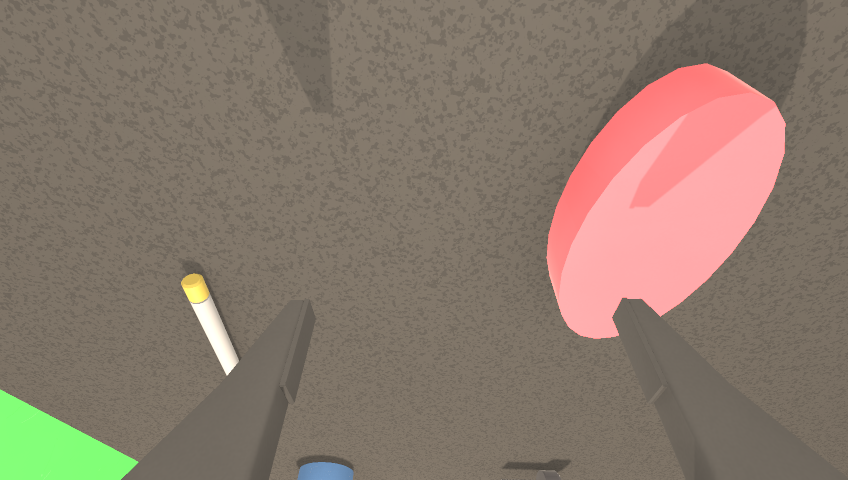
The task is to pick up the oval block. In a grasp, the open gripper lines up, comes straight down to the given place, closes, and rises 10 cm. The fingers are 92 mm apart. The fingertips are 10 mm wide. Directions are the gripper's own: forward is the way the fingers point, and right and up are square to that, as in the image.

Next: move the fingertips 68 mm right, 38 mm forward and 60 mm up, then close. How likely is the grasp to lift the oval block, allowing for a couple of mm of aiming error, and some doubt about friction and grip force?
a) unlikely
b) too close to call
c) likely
a

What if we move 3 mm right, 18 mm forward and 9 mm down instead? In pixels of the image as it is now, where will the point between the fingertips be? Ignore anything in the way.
[467, 283]

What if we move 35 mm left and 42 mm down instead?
[364, 376]

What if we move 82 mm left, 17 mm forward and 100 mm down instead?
[289, 403]

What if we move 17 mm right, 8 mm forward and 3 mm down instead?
[513, 293]

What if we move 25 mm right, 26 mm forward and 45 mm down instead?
[511, 325]

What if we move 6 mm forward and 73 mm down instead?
[454, 399]
